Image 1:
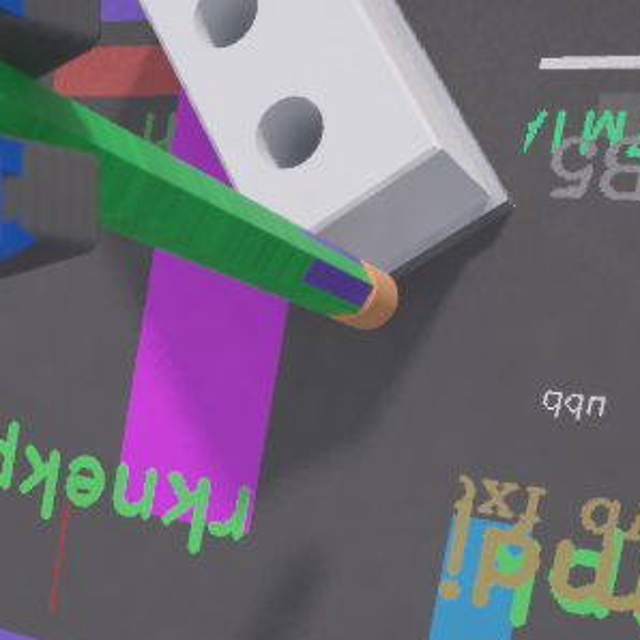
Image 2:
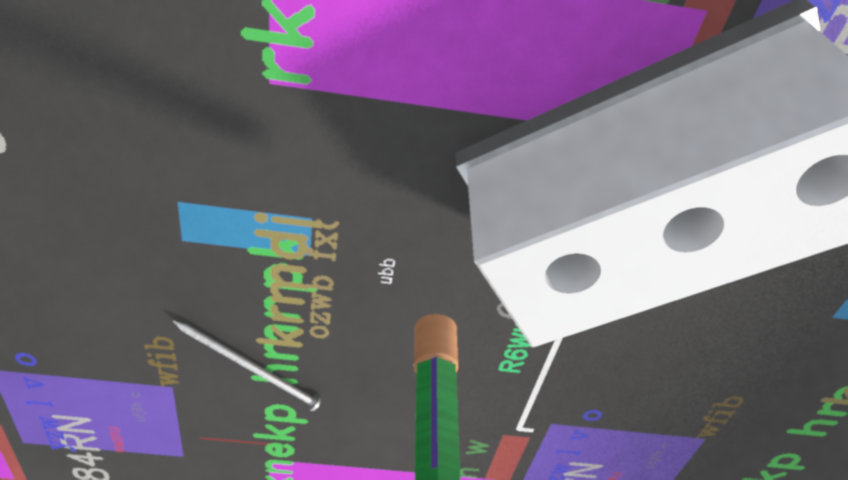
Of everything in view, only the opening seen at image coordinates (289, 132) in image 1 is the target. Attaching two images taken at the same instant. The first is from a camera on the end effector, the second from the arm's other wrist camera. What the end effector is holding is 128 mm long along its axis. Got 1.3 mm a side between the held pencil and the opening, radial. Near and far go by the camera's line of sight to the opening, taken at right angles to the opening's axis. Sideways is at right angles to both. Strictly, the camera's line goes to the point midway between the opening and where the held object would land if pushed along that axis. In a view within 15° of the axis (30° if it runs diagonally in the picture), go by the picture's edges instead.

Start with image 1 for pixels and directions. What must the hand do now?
Shift the held pencil 15.4 mm toward the top of the picture and 28.4 mm further from the camera. Then slide it straight in.
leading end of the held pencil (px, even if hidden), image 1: (369,300)
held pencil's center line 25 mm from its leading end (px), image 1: (314,274)
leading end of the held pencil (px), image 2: (435,325)
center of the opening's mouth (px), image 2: (572,274)
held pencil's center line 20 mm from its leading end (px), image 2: (436,399)
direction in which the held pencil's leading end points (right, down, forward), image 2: [0.01, -0.65, 0.76]
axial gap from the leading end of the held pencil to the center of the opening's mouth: 1.3 mm
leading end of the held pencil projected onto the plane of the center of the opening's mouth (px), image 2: (435,320)
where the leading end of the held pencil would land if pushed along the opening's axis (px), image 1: (372,301)
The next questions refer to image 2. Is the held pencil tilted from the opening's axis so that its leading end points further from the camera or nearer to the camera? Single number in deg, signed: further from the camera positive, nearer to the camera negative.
0
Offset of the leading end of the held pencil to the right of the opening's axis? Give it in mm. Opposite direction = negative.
-30.7
